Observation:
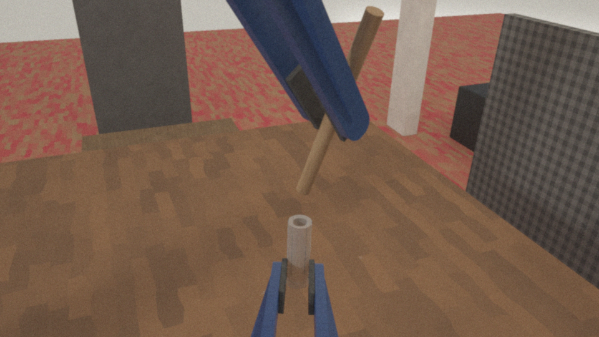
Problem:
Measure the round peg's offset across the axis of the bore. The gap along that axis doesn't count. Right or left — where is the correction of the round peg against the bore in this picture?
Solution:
Left

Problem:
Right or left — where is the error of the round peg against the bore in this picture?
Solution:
Right

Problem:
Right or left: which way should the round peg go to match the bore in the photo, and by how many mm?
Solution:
Left, 0.7 mm

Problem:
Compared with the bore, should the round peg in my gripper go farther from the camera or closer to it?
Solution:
It should go farther from the camera.

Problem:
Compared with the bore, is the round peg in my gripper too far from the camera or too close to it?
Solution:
It's too close to the camera.

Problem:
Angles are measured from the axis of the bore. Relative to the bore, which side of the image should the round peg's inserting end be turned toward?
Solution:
Right

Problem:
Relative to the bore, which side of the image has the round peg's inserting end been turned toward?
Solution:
Left

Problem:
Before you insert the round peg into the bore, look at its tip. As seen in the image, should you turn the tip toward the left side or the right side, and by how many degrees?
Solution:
The right side, 13 degrees

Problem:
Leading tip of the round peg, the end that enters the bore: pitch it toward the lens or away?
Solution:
Toward the lens

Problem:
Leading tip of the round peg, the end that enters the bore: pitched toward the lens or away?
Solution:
Away
